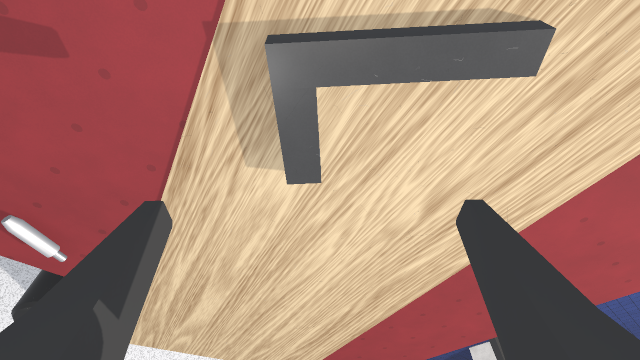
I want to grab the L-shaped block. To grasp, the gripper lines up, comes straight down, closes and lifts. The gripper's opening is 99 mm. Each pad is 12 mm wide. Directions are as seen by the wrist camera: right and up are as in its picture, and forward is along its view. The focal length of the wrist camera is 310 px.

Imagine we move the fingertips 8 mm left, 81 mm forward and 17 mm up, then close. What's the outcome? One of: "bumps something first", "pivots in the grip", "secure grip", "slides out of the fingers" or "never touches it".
secure grip
